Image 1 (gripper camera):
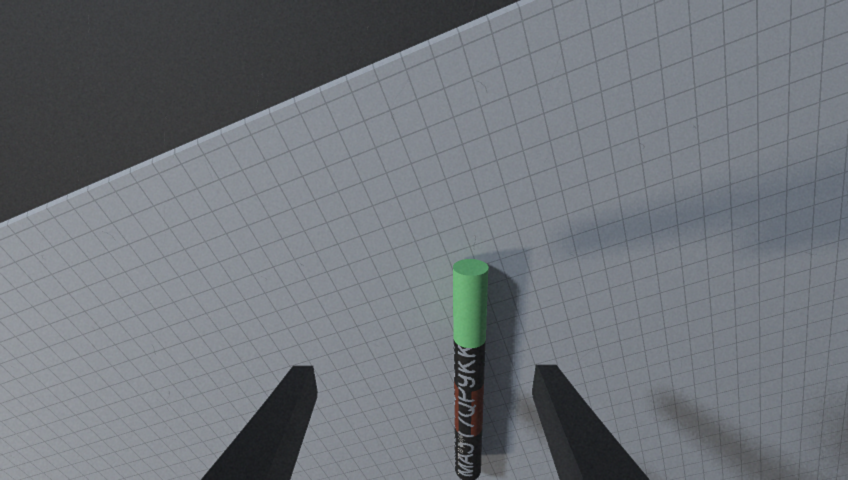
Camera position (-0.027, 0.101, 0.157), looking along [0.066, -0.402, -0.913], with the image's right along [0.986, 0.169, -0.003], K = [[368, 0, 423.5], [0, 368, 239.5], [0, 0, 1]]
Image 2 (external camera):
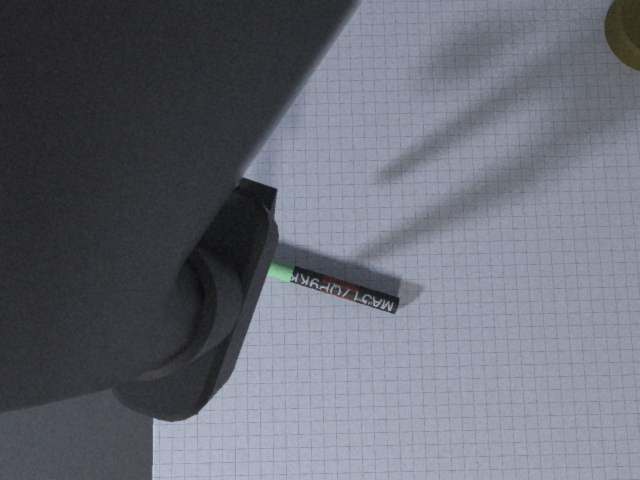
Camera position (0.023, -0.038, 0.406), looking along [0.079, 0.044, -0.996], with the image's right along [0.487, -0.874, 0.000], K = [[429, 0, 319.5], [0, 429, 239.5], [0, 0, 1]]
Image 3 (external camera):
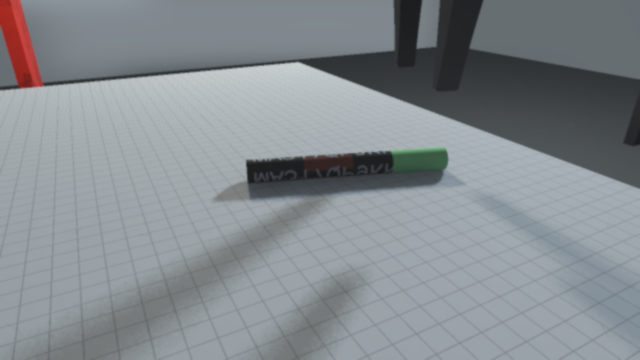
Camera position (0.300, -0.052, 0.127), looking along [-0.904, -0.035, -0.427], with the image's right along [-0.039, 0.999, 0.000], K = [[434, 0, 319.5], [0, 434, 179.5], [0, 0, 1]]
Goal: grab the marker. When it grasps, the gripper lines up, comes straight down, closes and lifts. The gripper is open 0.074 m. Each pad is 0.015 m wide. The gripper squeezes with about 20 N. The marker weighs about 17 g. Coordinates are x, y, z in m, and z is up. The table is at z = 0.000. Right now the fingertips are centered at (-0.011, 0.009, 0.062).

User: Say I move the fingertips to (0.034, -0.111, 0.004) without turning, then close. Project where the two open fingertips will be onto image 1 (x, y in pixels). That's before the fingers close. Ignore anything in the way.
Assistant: (404, 462) and (523, 462)

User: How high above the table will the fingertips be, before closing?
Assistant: 0.004 m

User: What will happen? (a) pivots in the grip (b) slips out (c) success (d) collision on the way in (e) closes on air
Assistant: c

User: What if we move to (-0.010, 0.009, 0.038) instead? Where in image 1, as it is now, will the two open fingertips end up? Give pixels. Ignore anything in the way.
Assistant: (335, 334) and (520, 333)

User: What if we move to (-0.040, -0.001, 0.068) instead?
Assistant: (223, 402) and (446, 401)

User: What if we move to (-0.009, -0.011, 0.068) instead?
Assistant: (315, 434) and (528, 433)

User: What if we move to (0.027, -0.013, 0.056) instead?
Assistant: (417, 421) and (609, 420)
